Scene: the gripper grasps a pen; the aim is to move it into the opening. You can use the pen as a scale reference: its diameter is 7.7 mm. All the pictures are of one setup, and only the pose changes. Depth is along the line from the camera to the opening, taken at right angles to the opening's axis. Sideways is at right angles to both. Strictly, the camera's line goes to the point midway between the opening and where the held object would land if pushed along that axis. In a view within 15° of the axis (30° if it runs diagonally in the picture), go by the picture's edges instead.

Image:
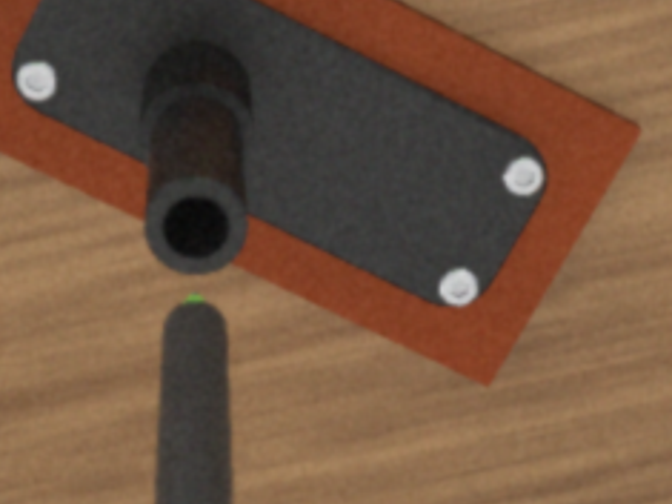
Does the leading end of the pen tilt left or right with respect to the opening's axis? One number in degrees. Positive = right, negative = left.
0
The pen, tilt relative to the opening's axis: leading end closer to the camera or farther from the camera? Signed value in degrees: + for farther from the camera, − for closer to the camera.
0
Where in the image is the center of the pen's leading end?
(195, 294)
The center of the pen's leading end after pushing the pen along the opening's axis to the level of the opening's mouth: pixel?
(196, 227)
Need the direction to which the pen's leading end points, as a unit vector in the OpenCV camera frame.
[-0.06, -0.28, 0.96]

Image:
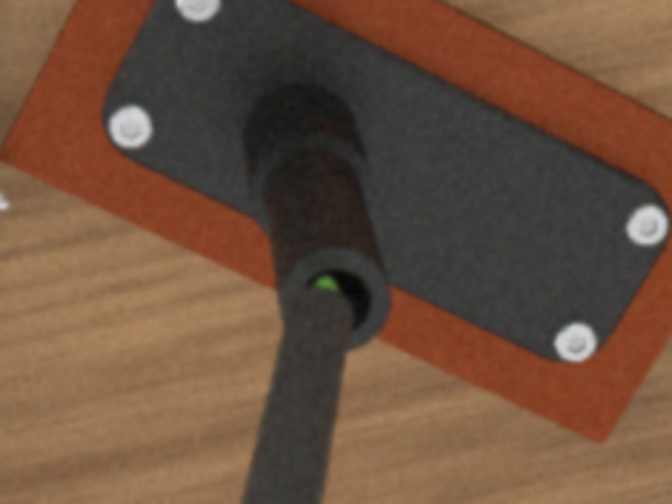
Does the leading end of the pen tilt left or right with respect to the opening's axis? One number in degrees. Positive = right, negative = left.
9
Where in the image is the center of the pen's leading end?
(327, 278)
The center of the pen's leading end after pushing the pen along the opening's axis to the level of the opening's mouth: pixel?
(326, 275)
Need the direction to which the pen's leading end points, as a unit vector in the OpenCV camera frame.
[0.08, -0.30, 0.95]

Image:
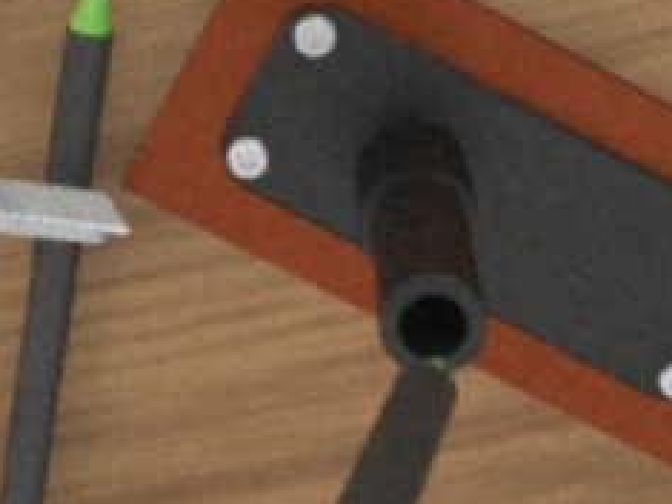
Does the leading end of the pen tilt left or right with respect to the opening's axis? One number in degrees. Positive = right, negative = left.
11
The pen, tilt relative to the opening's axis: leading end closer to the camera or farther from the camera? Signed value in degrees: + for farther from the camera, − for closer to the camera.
5
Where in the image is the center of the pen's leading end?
(438, 360)
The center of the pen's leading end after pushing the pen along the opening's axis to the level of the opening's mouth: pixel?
(433, 327)
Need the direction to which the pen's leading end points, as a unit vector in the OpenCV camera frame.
[0.20, -0.20, 0.96]

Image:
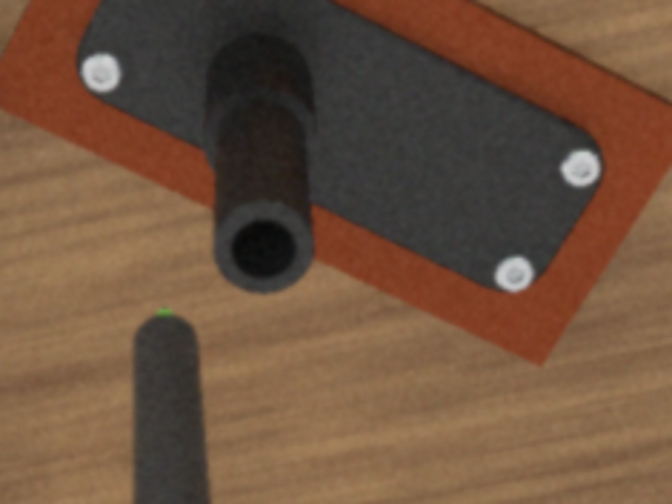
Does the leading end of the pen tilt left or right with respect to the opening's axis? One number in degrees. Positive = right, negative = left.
-3
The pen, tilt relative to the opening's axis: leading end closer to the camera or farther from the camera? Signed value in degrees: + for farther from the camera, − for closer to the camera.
5
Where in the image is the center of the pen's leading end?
(164, 308)
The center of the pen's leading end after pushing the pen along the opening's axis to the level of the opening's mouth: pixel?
(171, 217)
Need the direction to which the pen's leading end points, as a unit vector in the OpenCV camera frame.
[-0.09, -0.26, 0.96]

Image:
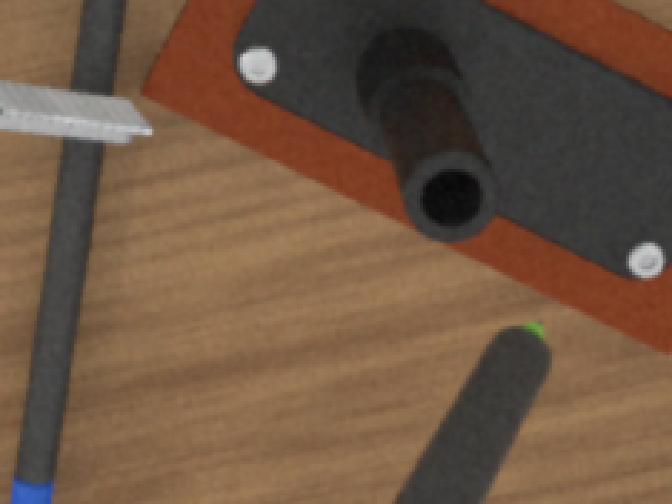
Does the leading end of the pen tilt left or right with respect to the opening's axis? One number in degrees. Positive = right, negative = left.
19
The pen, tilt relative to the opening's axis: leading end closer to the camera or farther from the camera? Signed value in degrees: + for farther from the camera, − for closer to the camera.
9
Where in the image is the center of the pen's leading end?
(538, 322)
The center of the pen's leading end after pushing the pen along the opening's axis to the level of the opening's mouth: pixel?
(481, 189)
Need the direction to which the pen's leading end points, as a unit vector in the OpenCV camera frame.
[0.30, -0.25, 0.92]

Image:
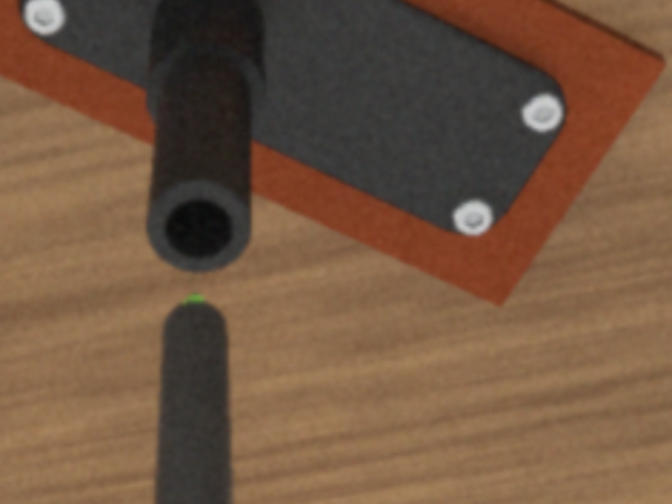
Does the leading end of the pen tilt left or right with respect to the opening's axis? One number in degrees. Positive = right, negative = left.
-1
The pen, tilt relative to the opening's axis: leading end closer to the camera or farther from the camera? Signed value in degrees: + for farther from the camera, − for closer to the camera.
10
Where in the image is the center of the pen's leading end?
(195, 294)
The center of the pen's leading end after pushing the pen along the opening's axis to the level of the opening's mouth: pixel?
(199, 215)
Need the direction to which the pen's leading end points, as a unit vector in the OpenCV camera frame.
[-0.06, -0.28, 0.96]

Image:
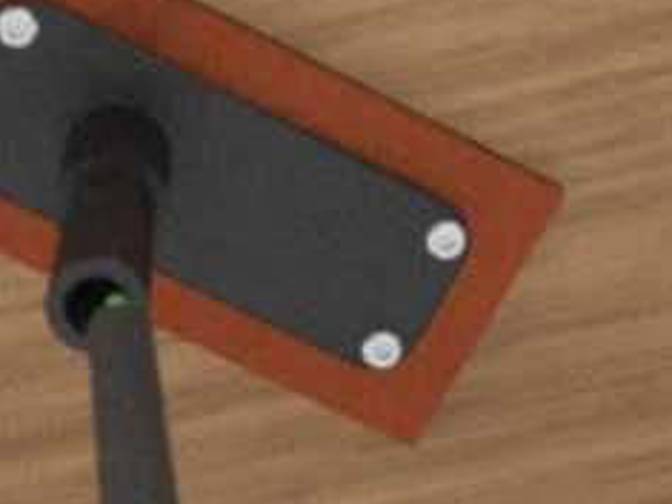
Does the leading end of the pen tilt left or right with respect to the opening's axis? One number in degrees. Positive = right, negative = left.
-5
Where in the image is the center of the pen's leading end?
(116, 295)
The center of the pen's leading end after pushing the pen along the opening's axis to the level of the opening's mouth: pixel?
(122, 234)
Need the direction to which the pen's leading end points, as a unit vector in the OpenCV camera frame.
[-0.14, -0.28, 0.95]

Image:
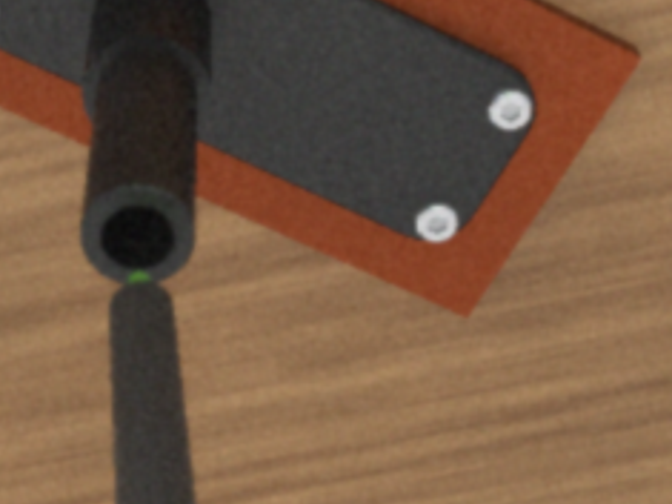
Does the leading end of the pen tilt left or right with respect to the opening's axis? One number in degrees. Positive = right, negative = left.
-3
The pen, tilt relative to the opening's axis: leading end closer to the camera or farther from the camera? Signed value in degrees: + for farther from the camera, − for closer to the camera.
8
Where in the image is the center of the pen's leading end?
(138, 272)
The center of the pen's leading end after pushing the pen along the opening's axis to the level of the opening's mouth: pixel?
(138, 271)
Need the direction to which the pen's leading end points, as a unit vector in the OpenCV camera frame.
[-0.12, -0.30, 0.95]
